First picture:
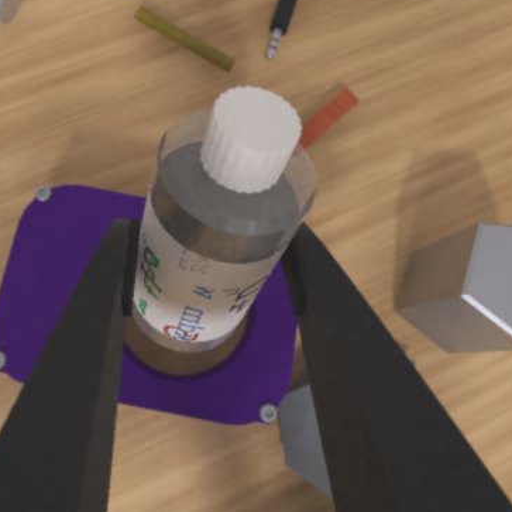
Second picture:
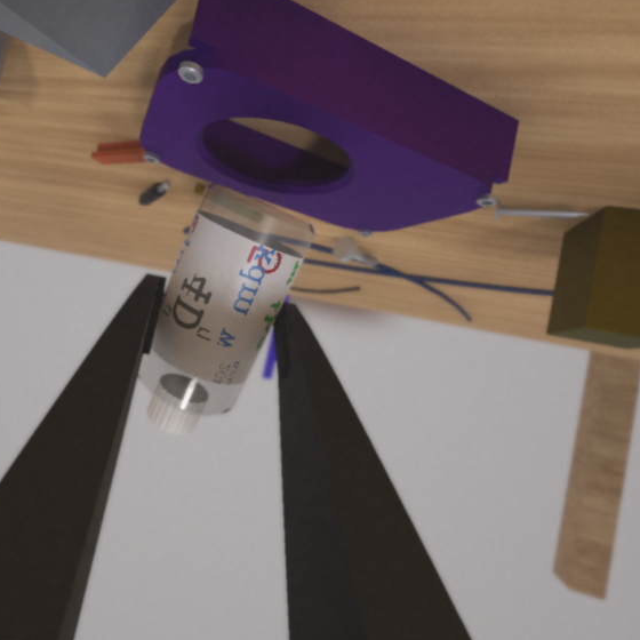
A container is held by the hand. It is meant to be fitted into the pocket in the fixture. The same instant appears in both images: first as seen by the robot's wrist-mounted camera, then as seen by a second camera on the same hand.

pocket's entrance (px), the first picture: (183, 305)
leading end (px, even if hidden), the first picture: (184, 299)
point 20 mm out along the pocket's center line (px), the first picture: (185, 297)
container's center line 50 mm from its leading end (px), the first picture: (225, 197)
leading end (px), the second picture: (264, 203)
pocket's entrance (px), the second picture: (273, 162)
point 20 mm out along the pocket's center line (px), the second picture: (258, 229)
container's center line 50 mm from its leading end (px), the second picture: (199, 354)
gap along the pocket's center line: 12.0 mm
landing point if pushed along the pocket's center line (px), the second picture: (273, 163)
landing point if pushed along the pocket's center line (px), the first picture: (183, 304)

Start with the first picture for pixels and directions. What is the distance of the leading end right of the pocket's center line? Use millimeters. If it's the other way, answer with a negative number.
0.0

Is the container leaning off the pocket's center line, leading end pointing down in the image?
yes

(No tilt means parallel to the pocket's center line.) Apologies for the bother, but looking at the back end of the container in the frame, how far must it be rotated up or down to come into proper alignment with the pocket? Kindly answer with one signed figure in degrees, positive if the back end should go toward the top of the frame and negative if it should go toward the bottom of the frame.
-20.1°

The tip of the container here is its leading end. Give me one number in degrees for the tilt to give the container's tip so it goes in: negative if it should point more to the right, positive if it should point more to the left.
-8.1°

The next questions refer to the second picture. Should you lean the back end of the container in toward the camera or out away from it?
toward
